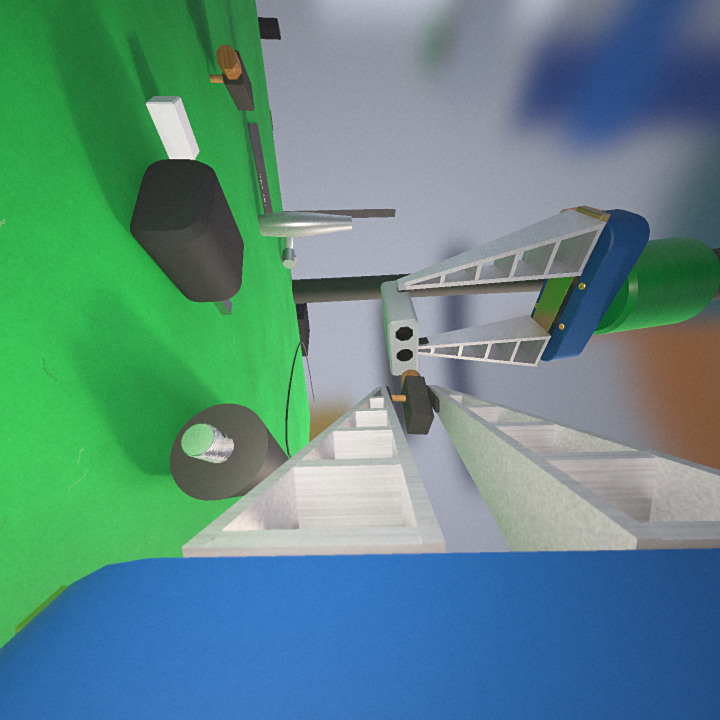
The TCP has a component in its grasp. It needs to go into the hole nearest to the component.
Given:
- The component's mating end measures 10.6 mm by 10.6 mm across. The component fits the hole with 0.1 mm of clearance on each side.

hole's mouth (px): (404, 355)
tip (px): (410, 376)
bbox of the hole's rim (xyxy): [396, 348, 413, 361]
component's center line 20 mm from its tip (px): (415, 401)
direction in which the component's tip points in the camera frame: [0.00, -0.64, 0.77]
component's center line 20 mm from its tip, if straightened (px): (416, 402)
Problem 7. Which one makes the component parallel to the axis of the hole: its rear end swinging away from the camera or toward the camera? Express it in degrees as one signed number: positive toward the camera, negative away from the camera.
-3
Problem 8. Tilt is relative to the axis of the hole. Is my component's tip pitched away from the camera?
Yes.
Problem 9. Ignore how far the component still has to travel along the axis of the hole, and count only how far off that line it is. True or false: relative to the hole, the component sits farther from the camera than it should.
False
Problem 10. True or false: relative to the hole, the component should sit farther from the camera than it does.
True
